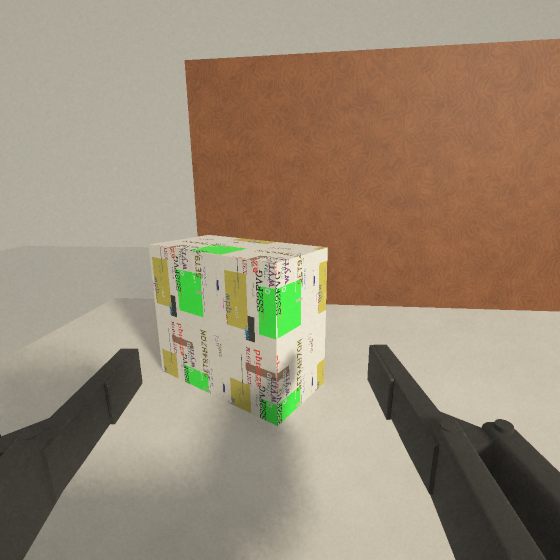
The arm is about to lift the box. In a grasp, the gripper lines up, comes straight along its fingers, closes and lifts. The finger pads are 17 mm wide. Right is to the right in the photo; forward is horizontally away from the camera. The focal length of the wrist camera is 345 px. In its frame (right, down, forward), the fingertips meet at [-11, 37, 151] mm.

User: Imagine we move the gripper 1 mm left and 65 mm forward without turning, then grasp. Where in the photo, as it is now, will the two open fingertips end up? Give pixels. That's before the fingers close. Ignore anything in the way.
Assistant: [180, 312] and [340, 309]

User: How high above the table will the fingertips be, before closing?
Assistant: 63 mm

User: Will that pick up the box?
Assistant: No.

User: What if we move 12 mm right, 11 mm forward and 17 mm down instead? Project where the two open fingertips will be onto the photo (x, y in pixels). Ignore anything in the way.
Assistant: [180, 386] and [385, 382]

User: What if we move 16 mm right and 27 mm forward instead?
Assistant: [193, 339] and [387, 336]
